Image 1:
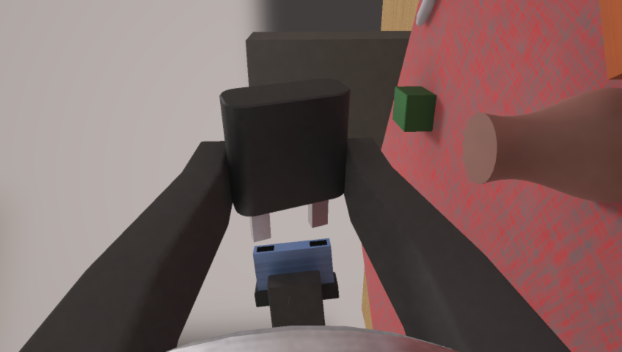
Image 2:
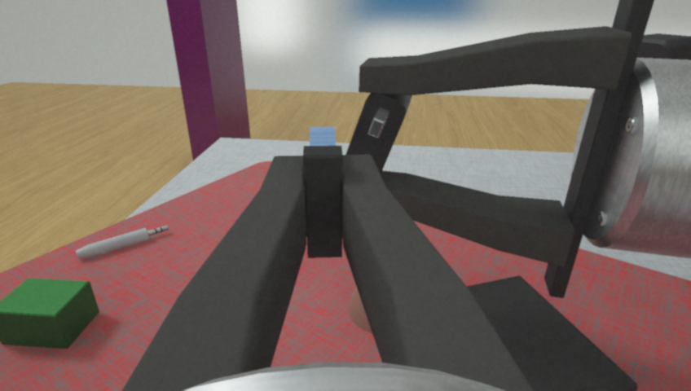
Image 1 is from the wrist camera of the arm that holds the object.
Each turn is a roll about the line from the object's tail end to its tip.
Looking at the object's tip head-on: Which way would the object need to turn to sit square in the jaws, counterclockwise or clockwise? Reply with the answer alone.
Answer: Counterclockwise
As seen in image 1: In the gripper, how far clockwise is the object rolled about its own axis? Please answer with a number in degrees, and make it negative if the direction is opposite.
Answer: -18
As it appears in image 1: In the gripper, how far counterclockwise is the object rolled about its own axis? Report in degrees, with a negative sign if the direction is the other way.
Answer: 18
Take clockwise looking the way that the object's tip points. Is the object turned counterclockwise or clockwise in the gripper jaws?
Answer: Counterclockwise
